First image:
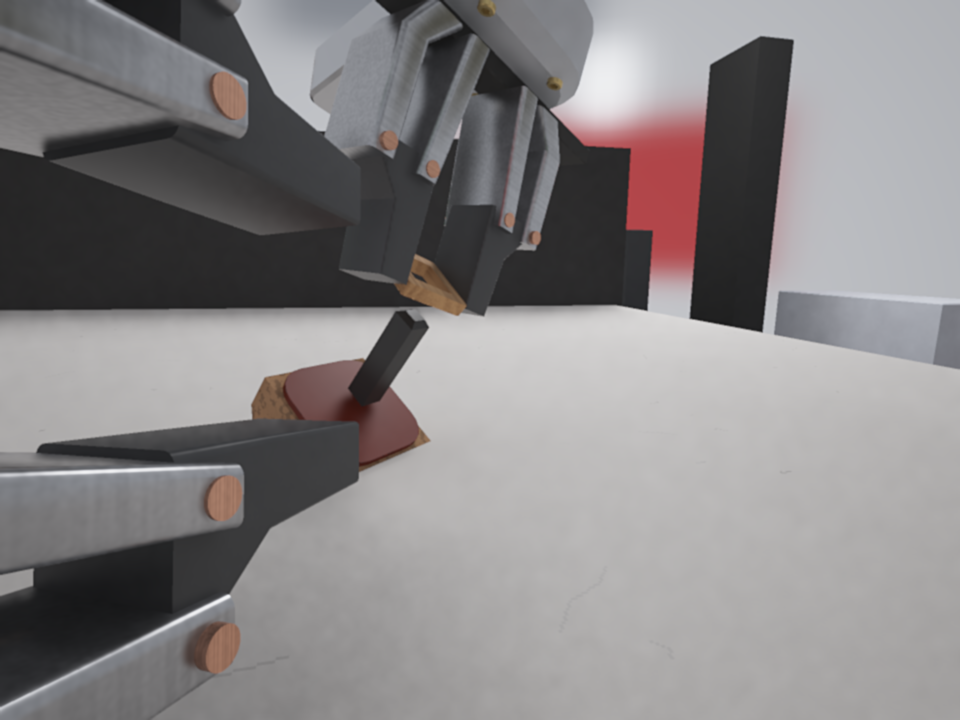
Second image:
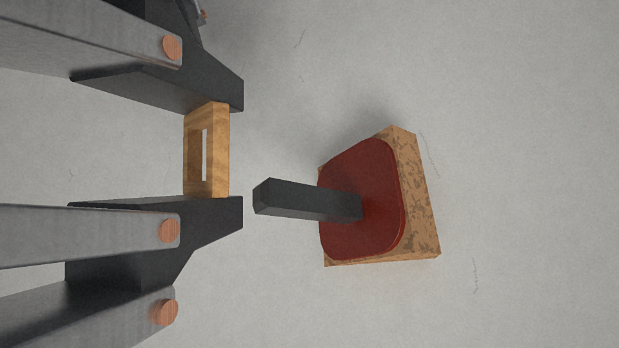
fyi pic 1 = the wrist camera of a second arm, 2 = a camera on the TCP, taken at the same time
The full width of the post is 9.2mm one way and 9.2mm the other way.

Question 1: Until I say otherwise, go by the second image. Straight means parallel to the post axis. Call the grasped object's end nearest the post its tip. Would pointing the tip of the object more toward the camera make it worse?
No
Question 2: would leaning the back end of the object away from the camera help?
yes
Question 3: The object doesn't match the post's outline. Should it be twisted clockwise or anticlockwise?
anticlockwise
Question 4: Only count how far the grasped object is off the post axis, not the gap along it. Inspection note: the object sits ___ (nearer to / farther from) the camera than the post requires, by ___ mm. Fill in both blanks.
Farther from, 3.9 mm
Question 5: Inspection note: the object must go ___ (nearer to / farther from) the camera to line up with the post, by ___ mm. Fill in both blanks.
Nearer to, 3.9 mm
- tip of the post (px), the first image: (415, 315)
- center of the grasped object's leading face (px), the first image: (414, 283)
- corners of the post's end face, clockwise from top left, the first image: (405, 310), (415, 309), (425, 319), (415, 321)
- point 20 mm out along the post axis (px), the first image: (445, 268)
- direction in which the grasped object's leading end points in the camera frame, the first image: [-0.61, 0.73, 0.32]
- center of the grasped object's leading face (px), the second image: (211, 153)
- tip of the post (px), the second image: (256, 195)
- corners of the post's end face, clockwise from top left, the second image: (252, 189), (260, 184), (259, 200), (252, 205)
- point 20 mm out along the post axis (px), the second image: (186, 184)
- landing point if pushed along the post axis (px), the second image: (256, 163)
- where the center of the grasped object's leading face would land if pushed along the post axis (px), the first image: (393, 317)
